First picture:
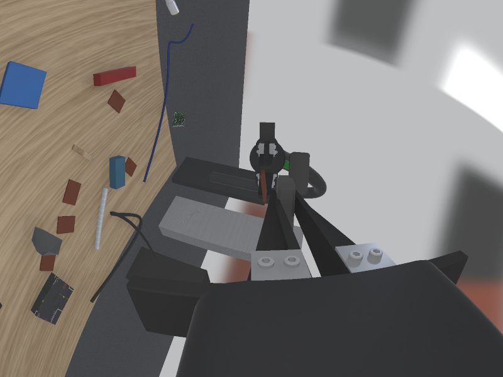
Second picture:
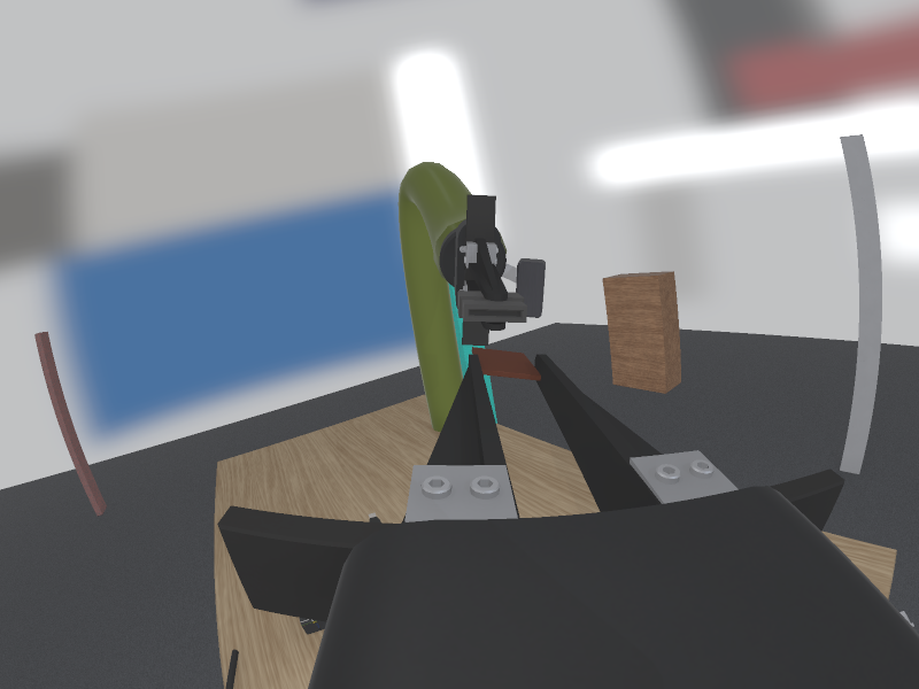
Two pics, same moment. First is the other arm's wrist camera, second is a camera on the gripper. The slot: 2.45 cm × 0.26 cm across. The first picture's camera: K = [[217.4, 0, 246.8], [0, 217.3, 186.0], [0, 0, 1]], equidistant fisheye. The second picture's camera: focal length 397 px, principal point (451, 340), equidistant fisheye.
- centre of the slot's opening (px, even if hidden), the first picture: (283, 193)
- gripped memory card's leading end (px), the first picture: (263, 189)
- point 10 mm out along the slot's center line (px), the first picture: (282, 190)
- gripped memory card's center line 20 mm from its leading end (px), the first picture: (264, 182)
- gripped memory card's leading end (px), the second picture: (497, 352)
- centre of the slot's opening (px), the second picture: (495, 313)
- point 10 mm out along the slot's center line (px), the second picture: (498, 317)
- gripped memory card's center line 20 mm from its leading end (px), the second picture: (505, 365)
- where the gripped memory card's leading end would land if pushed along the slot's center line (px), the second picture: (495, 347)
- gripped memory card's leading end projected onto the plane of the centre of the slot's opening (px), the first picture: (262, 192)

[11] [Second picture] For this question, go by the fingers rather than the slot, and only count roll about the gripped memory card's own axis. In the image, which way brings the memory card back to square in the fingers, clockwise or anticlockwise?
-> anticlockwise

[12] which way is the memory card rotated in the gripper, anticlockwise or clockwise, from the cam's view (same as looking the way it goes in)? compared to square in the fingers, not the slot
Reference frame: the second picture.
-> clockwise

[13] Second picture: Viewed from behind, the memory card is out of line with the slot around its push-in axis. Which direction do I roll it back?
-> Counterclockwise

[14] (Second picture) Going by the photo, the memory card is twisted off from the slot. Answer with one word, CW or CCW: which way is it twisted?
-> CW

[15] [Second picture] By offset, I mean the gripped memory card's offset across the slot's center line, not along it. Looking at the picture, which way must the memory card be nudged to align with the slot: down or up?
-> Up

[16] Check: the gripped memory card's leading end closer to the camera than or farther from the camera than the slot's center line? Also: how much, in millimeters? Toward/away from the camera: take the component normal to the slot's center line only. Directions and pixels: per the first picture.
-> 1 mm closer

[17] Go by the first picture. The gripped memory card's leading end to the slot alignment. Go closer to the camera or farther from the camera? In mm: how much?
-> 1 mm farther

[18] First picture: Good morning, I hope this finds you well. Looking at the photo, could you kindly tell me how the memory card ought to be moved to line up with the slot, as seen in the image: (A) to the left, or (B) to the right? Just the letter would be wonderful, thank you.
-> B
